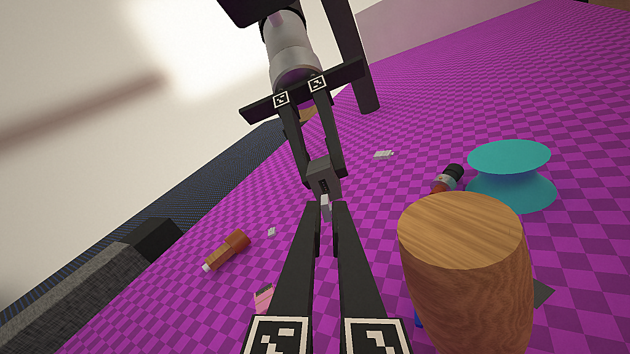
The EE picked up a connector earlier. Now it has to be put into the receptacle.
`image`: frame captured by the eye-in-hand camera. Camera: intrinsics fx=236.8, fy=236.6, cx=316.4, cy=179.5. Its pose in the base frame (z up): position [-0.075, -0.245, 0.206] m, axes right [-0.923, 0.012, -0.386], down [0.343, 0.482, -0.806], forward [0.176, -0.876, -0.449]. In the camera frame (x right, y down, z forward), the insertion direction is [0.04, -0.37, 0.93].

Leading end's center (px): x=326, y=201
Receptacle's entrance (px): x=324, y=187
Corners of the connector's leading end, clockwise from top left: x=321, y=194, x=327, y=193, x=331, y=207, x=324, y=209
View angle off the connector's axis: 28 deg
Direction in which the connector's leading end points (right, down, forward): [0.04, -0.40, 0.92]
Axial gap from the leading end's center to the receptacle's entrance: 14 mm
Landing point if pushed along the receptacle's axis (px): x=326, y=192
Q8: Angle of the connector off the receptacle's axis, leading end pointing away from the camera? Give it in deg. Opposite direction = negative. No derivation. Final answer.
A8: -1
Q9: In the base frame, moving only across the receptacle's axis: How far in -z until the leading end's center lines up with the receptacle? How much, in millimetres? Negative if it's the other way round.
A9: -5
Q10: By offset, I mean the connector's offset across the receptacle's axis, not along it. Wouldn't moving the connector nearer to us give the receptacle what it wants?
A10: Yes
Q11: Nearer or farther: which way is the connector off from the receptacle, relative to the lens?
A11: Farther
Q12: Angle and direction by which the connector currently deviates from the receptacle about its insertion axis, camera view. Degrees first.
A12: 9° clockwise
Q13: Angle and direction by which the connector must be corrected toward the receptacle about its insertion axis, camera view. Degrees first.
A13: 9° counterclockwise
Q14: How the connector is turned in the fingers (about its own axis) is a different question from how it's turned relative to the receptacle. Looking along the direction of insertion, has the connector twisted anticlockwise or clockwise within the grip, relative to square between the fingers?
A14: anticlockwise
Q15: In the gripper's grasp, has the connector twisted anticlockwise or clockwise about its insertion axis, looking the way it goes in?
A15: Anticlockwise
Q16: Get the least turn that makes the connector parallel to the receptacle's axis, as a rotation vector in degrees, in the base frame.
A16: [1, 0, 1]
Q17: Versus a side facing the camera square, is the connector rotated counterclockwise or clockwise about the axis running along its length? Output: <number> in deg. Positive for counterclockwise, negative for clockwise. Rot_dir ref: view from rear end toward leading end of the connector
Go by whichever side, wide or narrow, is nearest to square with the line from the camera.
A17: +13
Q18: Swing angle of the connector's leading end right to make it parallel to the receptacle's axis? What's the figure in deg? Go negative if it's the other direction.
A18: 0
